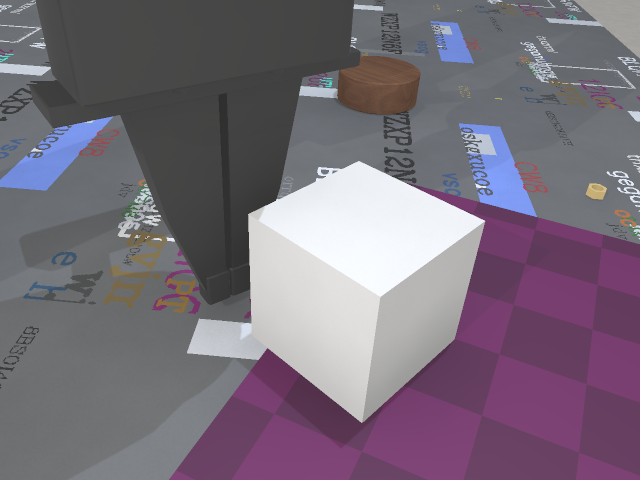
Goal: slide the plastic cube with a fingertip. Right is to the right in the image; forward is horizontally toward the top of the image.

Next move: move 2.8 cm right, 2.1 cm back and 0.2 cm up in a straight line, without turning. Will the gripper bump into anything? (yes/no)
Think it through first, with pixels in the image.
Path of the gripper's tip: (226, 290) to (291, 324)
Height above the table: 0.5 cm to 0.8 cm
After 1.5 cm, a finger hits the plastic cube at (312, 184).
Answer: yes
